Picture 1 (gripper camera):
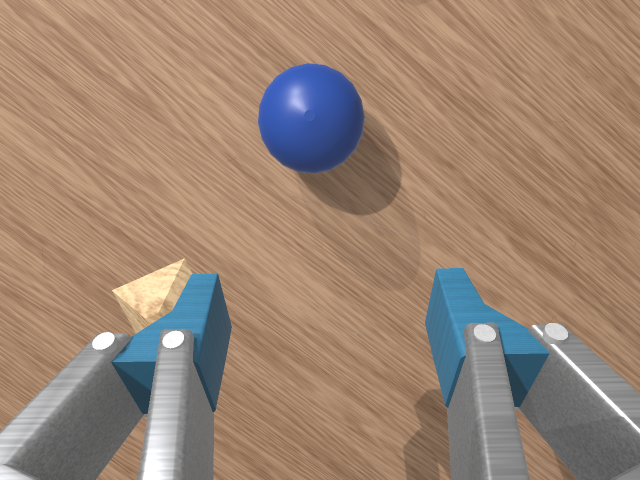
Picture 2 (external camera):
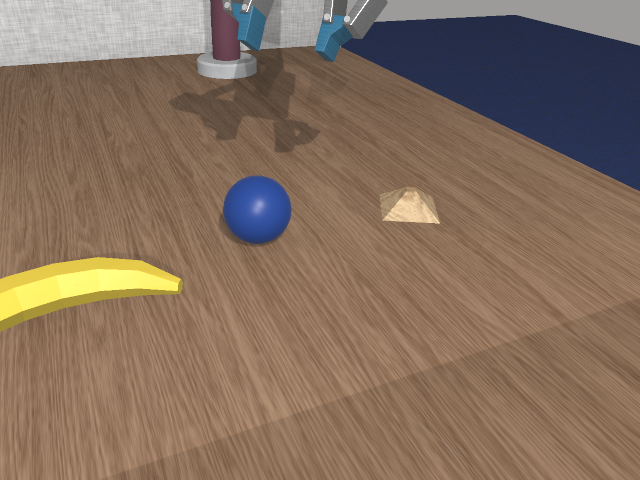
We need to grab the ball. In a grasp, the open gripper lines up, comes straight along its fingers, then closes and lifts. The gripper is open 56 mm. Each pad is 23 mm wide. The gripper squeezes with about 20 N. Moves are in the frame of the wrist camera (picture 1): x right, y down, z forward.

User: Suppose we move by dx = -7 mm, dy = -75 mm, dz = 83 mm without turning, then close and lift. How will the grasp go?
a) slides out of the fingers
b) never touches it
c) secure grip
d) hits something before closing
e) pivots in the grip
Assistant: c

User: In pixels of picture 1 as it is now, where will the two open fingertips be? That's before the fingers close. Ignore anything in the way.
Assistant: [249, 116] and [369, 113]
